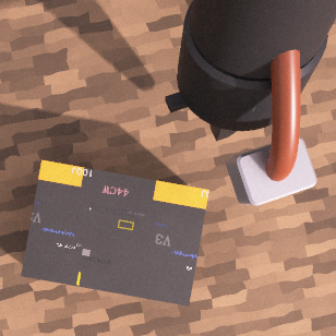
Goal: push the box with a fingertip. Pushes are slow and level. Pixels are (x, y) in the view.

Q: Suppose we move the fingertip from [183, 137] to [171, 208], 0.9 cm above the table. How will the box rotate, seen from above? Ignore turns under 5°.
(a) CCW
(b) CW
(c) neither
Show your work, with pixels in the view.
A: In the view, it goes mostly down.
The center of mass is at [112, 230].
The push's line passes right of the center of mass.
Pushing down, right of the center of mass, turns it clockwise.
Answer: b
